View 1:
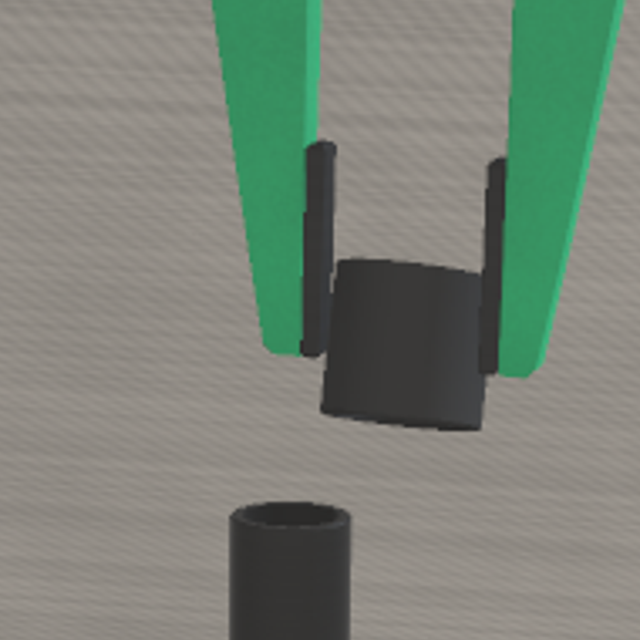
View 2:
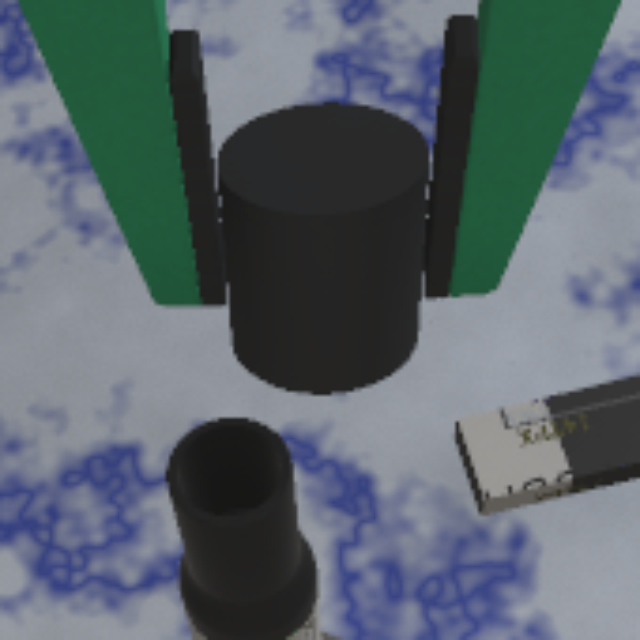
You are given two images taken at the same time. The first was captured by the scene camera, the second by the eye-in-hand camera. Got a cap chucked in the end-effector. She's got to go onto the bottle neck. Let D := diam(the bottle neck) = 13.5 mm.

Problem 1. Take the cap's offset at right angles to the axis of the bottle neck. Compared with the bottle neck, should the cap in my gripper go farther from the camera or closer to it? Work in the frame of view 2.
It should go closer to the camera.
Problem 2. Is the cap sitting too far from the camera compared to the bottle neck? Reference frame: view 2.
Yes
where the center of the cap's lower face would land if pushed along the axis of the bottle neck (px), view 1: (399, 506)
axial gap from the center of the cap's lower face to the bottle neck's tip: 10.0 mm
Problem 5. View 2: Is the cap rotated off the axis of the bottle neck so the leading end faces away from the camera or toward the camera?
toward
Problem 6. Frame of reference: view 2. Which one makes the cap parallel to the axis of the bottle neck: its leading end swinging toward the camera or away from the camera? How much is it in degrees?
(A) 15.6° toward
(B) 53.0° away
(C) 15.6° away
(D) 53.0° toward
C
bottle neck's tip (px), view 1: (291, 514)
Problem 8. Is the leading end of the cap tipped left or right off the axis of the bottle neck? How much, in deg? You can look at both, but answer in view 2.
left, 2.4°
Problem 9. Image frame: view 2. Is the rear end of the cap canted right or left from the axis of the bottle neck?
right
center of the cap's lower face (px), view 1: (400, 422)
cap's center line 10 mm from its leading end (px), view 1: (410, 336)
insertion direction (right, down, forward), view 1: [-0.06, 0.97, 0.24]
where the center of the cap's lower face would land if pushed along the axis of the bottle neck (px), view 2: (327, 402)
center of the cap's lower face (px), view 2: (324, 337)
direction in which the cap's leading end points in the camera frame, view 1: [-0.10, 0.99, -0.04]
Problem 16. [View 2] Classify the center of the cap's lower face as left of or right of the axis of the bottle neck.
right
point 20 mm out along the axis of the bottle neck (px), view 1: (292, 341)
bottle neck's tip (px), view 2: (229, 469)
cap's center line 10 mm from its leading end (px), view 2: (323, 239)
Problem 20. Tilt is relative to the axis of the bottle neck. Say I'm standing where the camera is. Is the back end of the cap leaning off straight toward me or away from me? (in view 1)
Away
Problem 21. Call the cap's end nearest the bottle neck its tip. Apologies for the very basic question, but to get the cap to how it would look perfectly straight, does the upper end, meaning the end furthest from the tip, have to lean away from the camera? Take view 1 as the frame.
No
